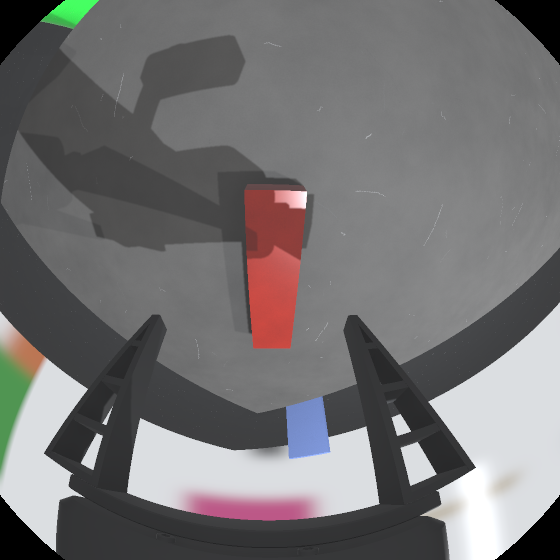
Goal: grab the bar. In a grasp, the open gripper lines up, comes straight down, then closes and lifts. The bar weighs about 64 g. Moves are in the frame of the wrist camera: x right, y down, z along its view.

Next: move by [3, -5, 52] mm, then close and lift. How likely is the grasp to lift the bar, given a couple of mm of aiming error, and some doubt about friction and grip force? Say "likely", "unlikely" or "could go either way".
could go either way
